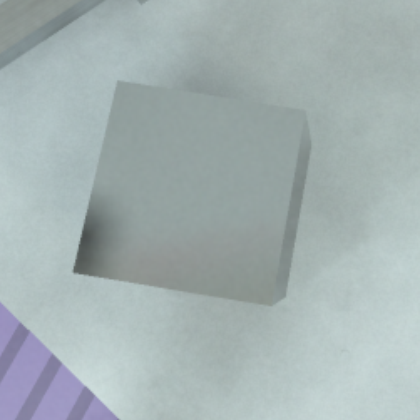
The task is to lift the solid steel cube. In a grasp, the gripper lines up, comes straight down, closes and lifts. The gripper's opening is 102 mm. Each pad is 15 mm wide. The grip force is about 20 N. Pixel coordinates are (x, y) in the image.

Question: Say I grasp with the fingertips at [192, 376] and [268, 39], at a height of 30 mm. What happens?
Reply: It's held firmly, and lifts cleanly.
